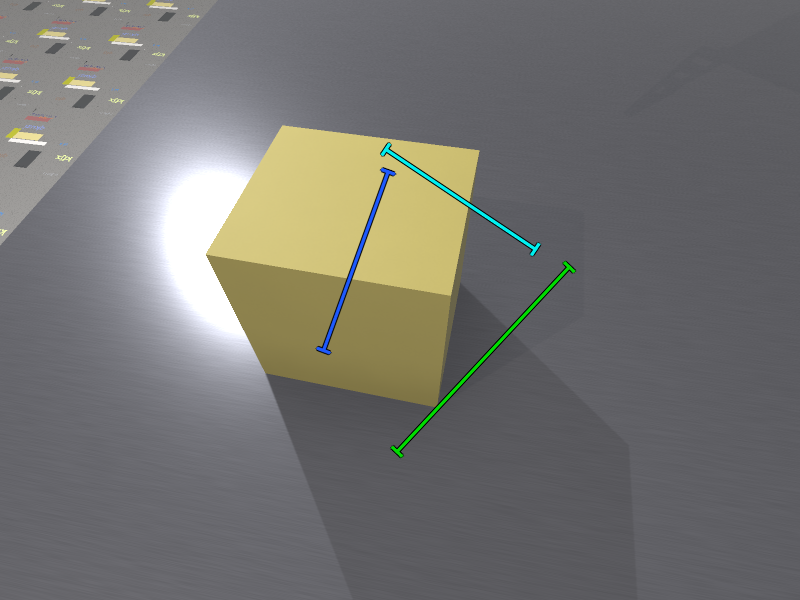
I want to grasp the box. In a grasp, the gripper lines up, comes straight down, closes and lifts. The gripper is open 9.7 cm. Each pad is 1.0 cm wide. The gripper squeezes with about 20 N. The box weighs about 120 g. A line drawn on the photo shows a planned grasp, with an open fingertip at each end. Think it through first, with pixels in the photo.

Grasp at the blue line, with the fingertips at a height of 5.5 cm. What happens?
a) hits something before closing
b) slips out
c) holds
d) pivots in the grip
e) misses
Open fingertips: (323, 350) and (388, 171)
Way in: clear.
The fingers overlap it by 2.8 cm from their tips.
Width at the pads: 7.1 cm
Once gripped, the pads press on it head-on.
Weight: about 120 g
Center of mass: (362, 271), 0.3 cm horizontally from the middle of where it's gripped
The pads can hold that.
Answer: c
